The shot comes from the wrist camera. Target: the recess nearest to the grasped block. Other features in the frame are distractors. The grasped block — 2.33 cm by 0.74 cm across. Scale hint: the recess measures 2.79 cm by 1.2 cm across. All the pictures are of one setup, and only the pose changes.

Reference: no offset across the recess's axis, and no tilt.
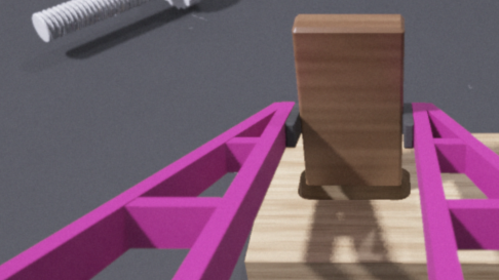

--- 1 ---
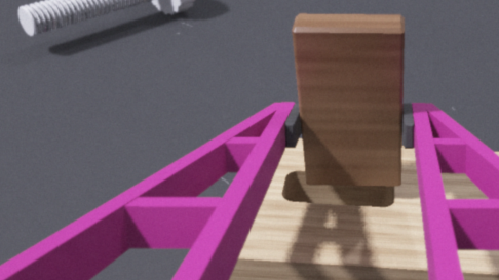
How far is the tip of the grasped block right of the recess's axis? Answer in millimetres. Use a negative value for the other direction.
3.6
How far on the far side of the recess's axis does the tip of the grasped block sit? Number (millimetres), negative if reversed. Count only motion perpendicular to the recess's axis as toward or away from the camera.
0.3
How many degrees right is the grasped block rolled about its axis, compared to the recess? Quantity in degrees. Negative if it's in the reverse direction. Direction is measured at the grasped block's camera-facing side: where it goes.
-1
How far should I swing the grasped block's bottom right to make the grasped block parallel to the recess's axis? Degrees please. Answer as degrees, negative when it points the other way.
-5
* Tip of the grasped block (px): (354,177)

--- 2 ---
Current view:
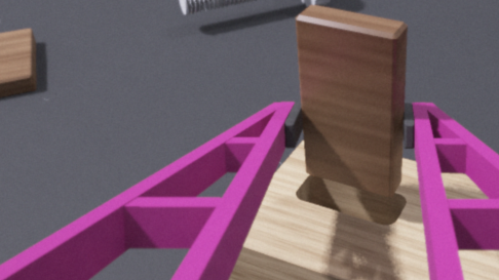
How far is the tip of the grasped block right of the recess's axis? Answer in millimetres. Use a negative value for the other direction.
0.8
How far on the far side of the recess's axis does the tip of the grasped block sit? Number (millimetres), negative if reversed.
-1.3
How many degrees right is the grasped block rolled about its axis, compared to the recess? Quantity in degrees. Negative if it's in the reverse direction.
0
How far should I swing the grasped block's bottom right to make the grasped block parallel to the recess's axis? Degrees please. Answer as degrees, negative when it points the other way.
0
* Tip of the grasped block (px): (353,178)

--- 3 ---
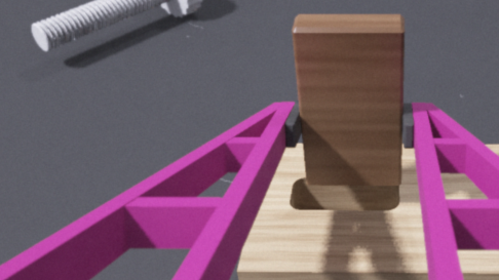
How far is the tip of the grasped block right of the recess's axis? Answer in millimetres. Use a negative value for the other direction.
2.5
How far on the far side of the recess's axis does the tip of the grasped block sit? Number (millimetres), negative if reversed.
-1.7
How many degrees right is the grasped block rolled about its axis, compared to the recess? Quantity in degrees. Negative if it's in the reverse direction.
0
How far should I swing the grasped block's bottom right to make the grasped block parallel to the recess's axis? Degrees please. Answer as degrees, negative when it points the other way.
0
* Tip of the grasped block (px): (354,177)

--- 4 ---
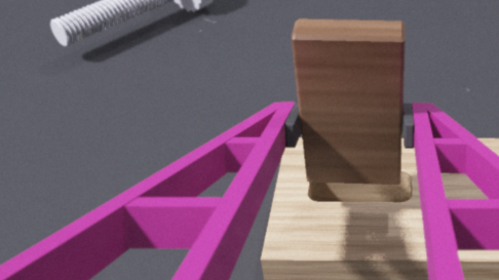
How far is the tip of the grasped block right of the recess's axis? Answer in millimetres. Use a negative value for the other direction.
-1.4
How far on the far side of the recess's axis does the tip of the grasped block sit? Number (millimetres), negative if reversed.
-7.2
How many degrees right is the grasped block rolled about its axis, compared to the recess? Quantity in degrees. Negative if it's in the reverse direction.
-1
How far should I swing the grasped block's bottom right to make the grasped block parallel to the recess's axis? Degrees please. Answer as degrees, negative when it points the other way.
0
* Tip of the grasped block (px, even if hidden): (354,174)

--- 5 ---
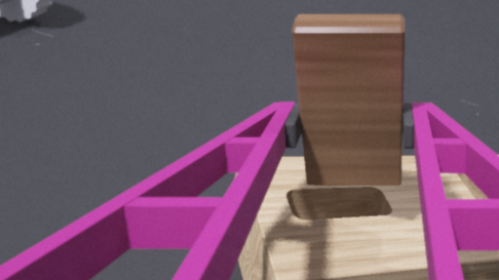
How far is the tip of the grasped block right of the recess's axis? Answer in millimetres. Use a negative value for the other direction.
1.7
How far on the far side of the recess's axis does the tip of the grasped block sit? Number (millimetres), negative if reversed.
-3.9
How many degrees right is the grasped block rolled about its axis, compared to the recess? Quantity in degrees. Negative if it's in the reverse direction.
-22
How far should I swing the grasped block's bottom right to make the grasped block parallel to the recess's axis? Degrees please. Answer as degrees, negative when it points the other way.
-14
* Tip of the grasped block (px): (354,177)

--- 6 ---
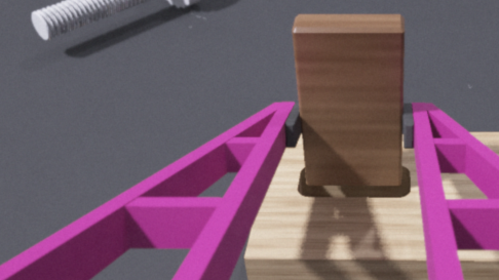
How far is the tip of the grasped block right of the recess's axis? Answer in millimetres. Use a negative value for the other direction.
0.0
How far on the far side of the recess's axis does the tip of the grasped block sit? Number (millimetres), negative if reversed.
0.0
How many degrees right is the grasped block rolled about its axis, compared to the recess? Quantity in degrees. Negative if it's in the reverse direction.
0
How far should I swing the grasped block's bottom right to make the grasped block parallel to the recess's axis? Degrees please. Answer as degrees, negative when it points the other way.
0
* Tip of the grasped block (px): (354,177)

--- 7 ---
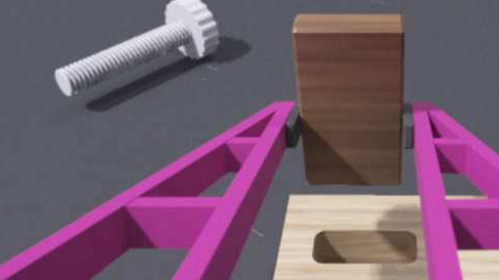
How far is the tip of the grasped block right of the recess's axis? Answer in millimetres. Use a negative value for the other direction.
-2.2
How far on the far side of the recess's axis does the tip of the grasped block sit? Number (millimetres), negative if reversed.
0.7
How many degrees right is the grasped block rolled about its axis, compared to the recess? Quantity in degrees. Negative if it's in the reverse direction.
0
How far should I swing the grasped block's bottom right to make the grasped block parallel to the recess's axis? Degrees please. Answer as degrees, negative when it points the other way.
0
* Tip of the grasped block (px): (354,177)
